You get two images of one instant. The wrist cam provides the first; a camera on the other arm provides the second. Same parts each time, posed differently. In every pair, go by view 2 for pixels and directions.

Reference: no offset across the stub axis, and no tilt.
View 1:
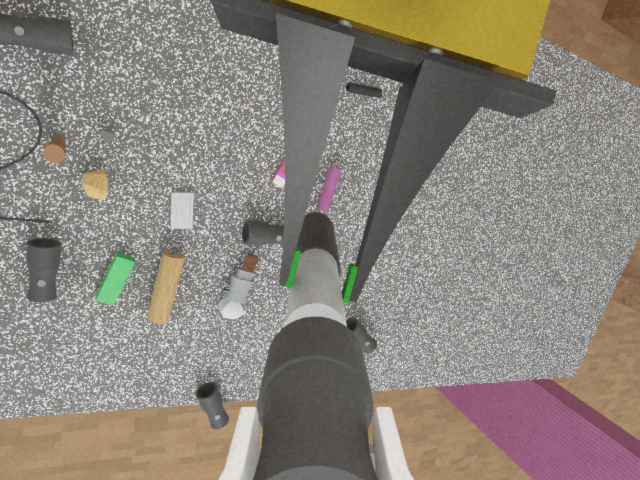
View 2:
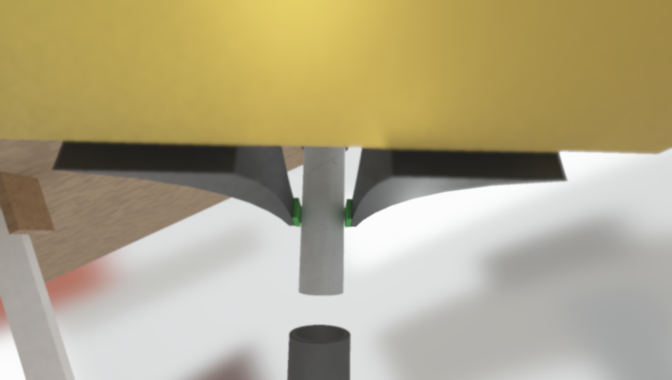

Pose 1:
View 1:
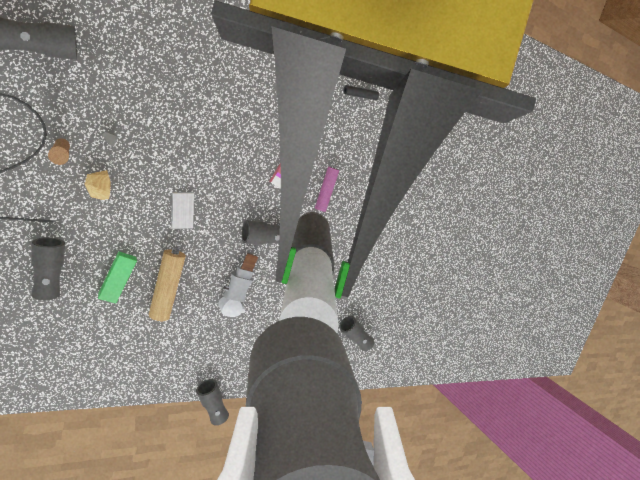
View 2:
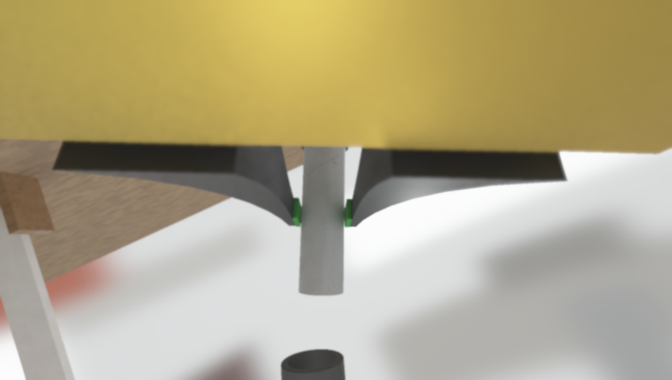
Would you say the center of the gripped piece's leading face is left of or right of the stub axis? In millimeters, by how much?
2.9 mm left
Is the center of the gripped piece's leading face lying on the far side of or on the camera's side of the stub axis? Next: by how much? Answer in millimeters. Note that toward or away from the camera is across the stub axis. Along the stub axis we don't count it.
1.1 mm to the camera's side
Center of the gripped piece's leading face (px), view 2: [312, 359]
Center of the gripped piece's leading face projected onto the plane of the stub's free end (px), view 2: [314, 292]

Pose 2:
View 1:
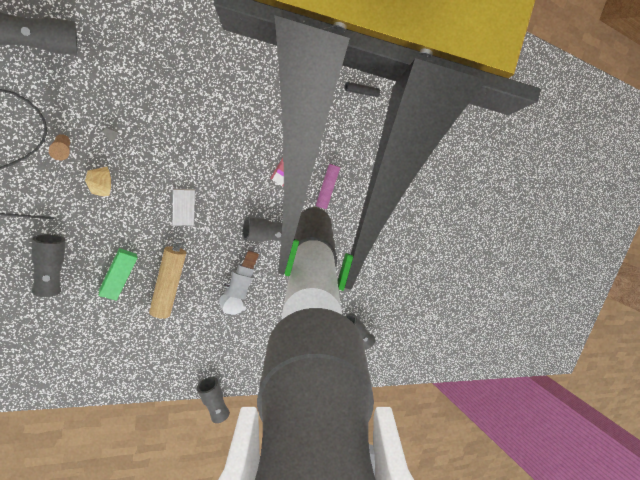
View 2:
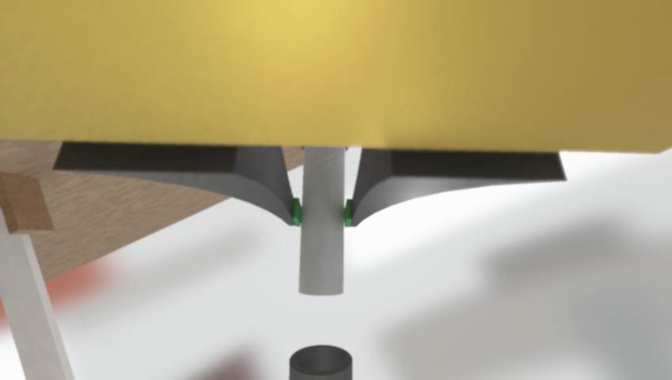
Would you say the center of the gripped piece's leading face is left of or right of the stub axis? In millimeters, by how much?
0.7 mm right
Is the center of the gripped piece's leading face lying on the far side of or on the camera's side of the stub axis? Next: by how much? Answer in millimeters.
1.8 mm to the camera's side
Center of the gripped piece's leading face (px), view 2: [321, 358]
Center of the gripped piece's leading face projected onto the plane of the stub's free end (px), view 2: [322, 292]

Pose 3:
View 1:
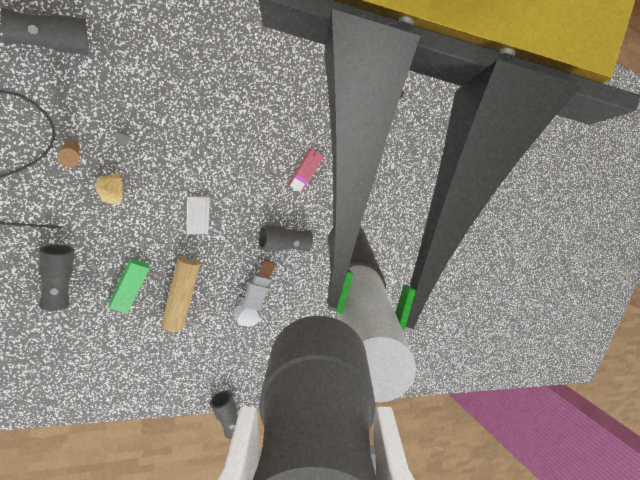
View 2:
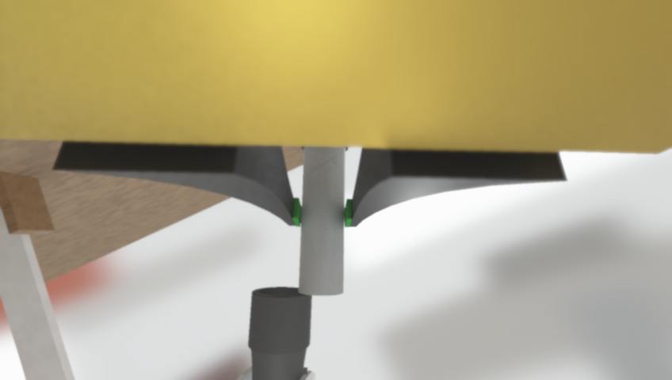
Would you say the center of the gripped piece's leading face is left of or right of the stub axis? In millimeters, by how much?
17.4 mm left
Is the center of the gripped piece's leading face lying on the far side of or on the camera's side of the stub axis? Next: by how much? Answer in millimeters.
2.9 mm to the far side
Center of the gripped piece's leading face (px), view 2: [282, 291]
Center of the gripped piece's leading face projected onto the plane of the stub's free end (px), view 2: [282, 290]

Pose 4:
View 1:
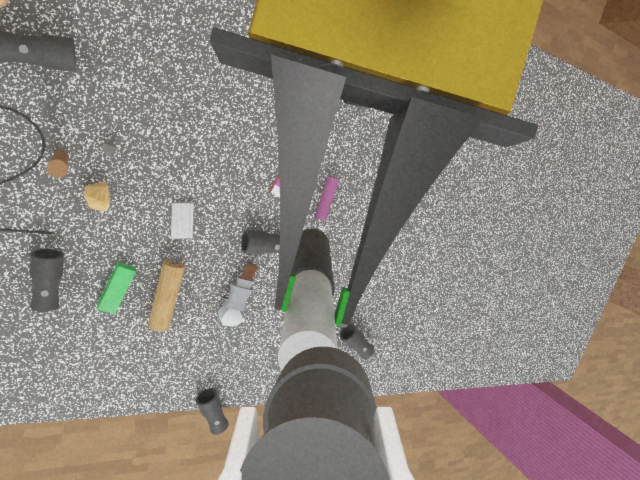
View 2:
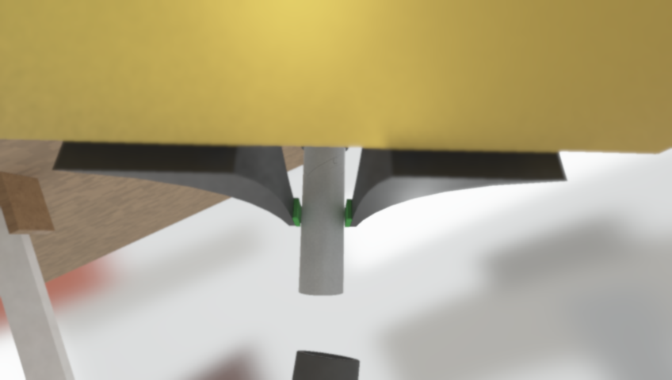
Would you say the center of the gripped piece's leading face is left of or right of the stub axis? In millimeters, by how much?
3.8 mm right
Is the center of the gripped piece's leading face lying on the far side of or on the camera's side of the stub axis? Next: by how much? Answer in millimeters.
3.8 mm to the camera's side
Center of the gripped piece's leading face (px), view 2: [328, 355]
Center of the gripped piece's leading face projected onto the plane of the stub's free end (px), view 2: [329, 293]

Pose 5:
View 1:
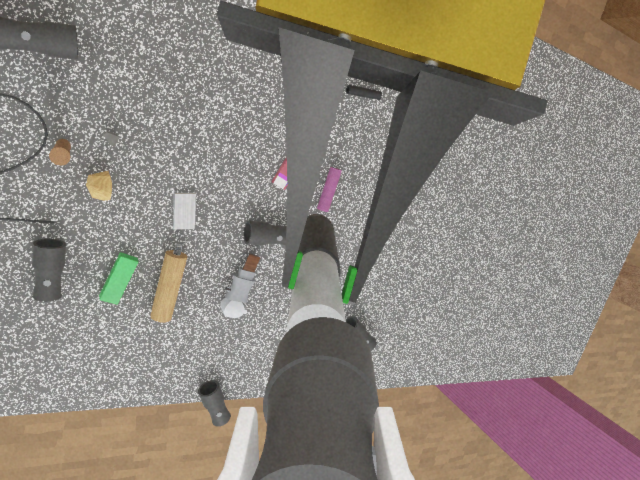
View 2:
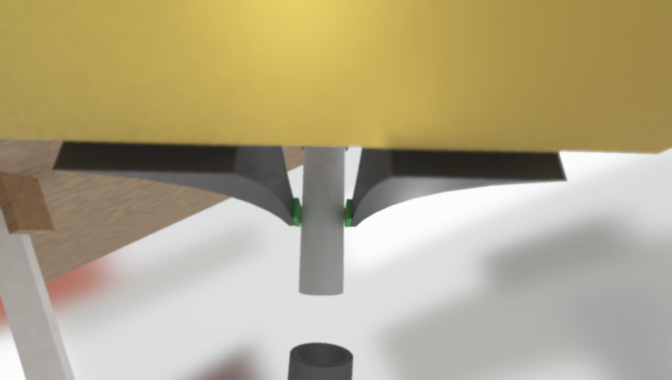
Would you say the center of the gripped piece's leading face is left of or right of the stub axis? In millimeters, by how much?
1.0 mm right
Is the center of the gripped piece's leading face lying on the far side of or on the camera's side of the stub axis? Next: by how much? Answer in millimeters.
3.4 mm to the camera's side
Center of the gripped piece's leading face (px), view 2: [321, 353]
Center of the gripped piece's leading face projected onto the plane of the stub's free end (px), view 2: [323, 293]
